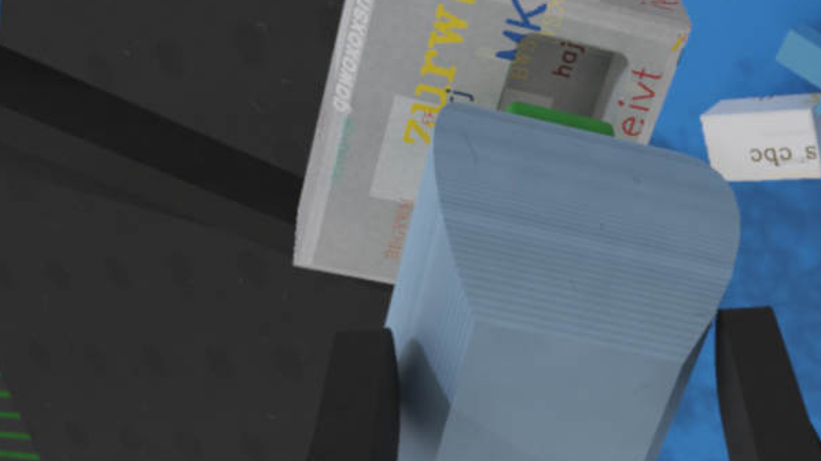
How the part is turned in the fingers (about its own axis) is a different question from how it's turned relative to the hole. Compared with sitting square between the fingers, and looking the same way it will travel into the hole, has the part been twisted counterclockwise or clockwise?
clockwise
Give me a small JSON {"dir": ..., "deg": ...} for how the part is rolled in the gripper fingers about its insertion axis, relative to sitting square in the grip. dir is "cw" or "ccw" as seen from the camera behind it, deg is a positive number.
{"dir": "cw", "deg": 17.8}
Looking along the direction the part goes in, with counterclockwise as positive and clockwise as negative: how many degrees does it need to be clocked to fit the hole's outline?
-1.6°
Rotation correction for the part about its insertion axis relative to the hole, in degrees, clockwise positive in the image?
+1.6
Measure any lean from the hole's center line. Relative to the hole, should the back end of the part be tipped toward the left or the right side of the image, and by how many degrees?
Toward the right side, 3.8 degrees
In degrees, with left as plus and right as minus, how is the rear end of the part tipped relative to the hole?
+3.8°
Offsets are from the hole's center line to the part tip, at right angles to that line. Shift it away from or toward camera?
Toward
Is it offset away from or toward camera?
Away
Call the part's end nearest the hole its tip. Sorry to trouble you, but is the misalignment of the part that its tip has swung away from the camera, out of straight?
Yes
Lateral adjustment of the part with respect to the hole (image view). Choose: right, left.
Right
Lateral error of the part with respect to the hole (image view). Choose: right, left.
Left
